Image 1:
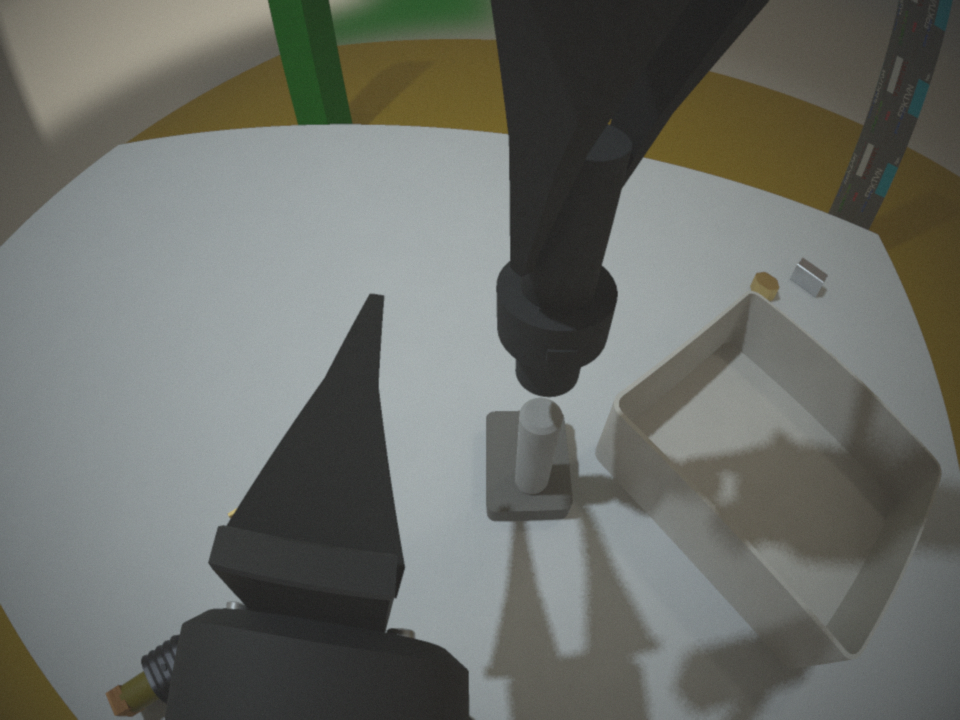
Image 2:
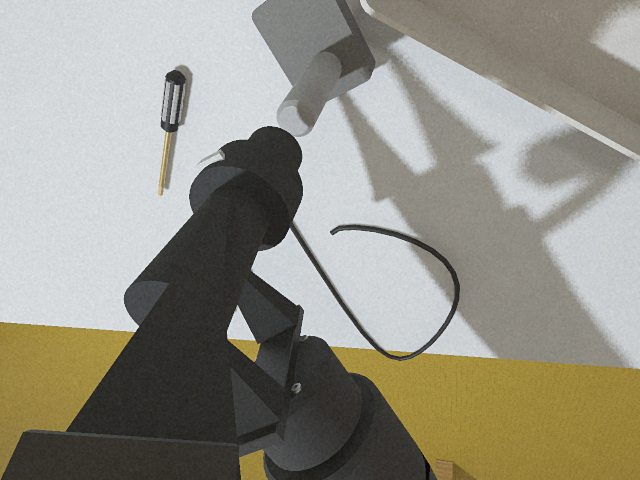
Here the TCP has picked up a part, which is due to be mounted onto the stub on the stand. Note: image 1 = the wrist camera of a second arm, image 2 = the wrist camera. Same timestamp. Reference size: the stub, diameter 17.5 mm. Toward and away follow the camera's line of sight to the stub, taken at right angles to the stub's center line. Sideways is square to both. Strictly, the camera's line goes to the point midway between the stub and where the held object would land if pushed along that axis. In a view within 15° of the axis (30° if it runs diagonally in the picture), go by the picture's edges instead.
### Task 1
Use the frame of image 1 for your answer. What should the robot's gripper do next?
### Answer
It's lined up and straight, so slide it straight on.
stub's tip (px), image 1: [541, 413]
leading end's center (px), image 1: [547, 370]
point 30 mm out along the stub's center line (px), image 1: [547, 367]
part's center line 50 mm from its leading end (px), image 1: [560, 256]
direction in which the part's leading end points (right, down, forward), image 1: [0.05, 0.62, 0.78]
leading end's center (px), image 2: [275, 152]
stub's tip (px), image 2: [294, 120]
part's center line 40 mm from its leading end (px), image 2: [238, 213]
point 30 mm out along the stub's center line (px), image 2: [273, 154]
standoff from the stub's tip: 28 mm
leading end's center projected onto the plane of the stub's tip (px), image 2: [294, 120]
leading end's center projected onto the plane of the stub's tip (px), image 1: [541, 413]
